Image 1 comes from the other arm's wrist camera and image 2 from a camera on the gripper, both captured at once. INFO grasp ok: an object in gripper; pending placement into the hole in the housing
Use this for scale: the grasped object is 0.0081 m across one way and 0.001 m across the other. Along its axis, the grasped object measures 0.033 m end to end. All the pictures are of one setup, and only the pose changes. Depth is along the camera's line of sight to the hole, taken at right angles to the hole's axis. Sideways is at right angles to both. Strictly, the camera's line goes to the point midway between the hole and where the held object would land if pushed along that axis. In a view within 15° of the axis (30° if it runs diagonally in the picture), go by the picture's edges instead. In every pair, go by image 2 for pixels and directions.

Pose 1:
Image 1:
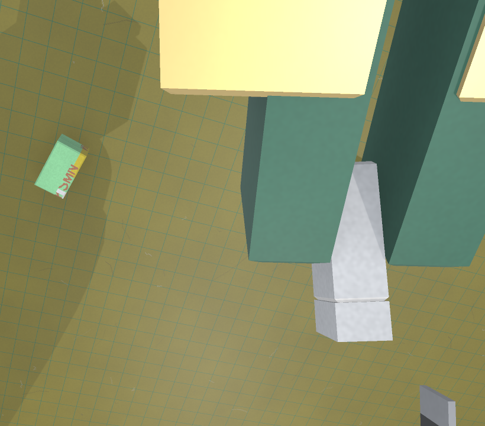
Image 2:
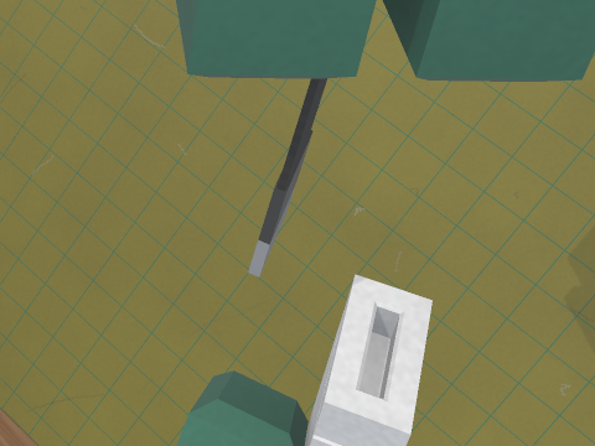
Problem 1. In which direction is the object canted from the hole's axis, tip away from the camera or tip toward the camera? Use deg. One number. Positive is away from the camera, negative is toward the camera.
-3
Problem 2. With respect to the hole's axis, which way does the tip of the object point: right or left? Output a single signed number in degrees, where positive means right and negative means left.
-3
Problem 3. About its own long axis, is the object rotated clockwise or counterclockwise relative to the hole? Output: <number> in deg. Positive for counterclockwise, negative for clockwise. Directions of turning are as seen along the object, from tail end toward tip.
-3
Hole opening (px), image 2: x=381, y=348

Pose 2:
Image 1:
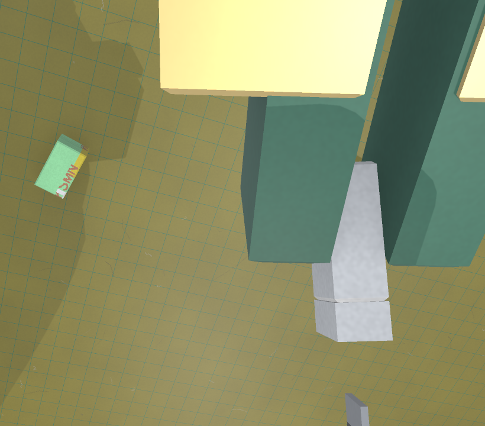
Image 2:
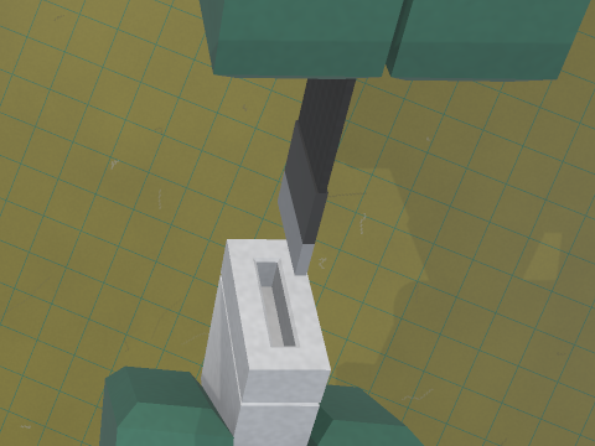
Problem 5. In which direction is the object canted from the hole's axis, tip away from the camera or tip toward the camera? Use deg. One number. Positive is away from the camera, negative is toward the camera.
0
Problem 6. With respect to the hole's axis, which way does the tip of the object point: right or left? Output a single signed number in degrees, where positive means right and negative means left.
0
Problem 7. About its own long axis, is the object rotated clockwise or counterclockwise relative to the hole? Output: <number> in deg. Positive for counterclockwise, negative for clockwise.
0
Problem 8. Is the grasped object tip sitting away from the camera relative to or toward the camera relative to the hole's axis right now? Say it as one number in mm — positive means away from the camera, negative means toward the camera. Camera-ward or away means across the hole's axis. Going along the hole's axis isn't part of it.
0
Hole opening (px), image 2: x=275, y=300
